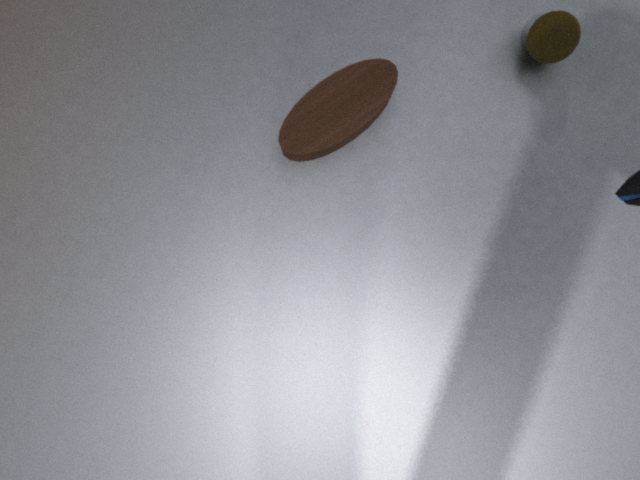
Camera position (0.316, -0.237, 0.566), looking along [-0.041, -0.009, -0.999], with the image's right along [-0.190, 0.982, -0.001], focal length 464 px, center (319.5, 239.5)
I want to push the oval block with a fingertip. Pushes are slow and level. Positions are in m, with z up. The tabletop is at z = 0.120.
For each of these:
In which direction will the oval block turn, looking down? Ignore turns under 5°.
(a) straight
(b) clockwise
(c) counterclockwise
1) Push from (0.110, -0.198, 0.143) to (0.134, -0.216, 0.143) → a
